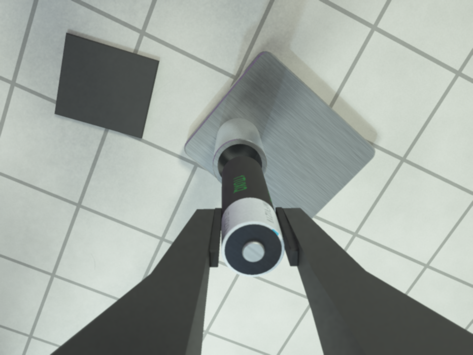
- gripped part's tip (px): (242, 175)
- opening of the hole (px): (239, 165)
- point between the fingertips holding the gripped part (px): (248, 213)
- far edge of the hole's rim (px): (241, 186)
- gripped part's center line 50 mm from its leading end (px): (249, 226)
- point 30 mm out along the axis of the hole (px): (241, 189)
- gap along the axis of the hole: 0.0036 m
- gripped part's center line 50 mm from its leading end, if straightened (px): (246, 226)
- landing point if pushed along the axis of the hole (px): (242, 172)
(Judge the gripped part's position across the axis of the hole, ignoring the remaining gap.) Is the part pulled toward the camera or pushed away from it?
pushed
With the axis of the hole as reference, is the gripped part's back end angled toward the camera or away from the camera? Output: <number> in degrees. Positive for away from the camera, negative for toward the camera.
0
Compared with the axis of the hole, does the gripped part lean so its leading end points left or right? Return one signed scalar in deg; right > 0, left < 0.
-1
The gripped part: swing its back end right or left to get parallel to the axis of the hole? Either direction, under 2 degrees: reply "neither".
neither
